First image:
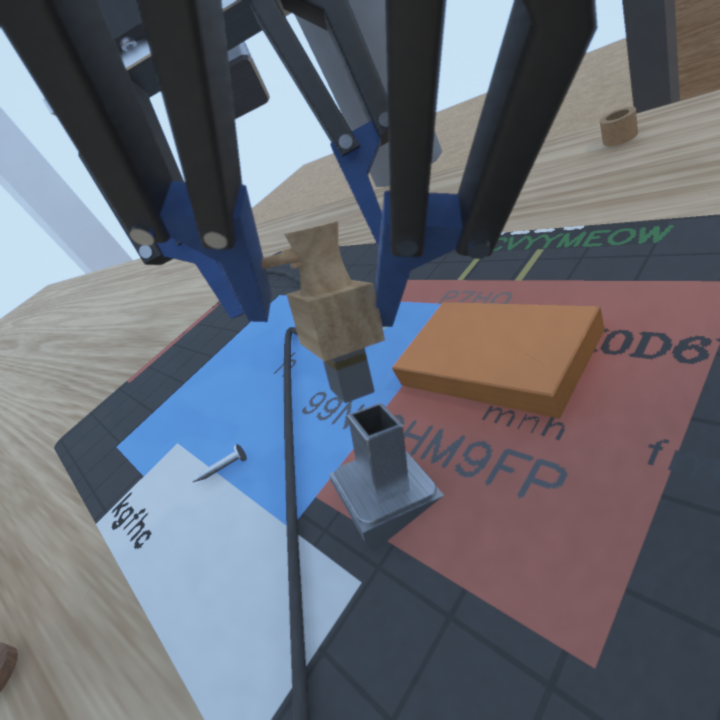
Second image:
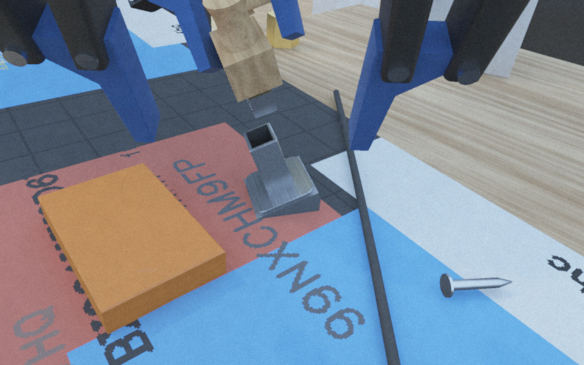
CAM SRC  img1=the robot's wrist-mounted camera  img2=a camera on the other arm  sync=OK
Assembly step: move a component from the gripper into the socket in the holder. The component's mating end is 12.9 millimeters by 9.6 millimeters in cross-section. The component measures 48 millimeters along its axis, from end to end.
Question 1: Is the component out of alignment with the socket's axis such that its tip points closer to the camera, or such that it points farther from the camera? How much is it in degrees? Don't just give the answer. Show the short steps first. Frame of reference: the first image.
If it were straight, the component would be seen about 58° from end-on
It's seen about 68° from end-on
Its rear end leans 68 - 58 = 10° farther from the camera, so its tip points closer to the camera
Answer: closer, 10°
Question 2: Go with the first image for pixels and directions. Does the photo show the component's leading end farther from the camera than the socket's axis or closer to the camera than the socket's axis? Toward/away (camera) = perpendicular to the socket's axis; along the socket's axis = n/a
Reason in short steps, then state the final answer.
The first image: tip at (352, 392), socket at (374, 419)
The second image: tip at (262, 105), socket at (259, 136)
Let g be the gap along the axis, d the offset away from the first image's camera, and s the offset to the right in the first image
s ≈ -5.4 mm
In the first image it looks 9.0 mm out along the axis: 0.81 g + 0.58 d + 0.01 s = 9.0
In the second image it looks 11.2 mm out along the axis: 0.84 g - 0.51 d + 0.17 s = 11.2
Solving: g = 12.9 mm, d = -2.5 mm
Answer: closer
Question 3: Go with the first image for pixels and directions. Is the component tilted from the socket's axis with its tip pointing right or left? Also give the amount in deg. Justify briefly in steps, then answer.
Tip at (352, 392)
30 mm back along its center line: (327, 294)
If it were straight, that would be at (336, 297)
The difference has a component of 8.5 px left
At about 3.68 px/mm, that's 8.5 / 3.68 = 2.3 mm
Its rear end leans asin(2.3 / 30) = 4° that way, so its tip points right
Answer: right, 4°
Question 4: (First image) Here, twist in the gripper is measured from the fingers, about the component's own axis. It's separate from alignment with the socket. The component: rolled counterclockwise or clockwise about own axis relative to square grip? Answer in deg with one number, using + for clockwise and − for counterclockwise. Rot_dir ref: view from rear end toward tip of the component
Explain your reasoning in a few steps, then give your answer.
Across its tip, its midline runs from (338, 397) to (365, 386)
Square in the fingers, that would run from (337, 395) to (367, 388)
So it's rolled about 22° counterclockwise
Answer: -22
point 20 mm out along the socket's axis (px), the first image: (366, 364)
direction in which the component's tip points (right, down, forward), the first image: [0.22, 0.92, 0.31]
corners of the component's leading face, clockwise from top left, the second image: (248, 100), (268, 92), (276, 110), (256, 118)
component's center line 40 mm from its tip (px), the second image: (232, 18)
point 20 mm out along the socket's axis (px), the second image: (243, 97)
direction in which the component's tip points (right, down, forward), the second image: [0.21, 0.60, 0.77]
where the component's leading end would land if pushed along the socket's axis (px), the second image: (271, 130)
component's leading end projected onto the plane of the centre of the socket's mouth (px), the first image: (358, 426)
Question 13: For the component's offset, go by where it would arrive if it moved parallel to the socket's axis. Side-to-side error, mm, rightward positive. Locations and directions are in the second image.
5.9 mm
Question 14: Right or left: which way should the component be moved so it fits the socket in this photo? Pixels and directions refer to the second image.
left
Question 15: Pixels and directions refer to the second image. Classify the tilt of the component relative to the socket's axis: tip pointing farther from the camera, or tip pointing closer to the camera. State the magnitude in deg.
farther, 10°
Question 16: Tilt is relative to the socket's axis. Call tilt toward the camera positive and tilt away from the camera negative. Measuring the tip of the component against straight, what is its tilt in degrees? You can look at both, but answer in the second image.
-10°
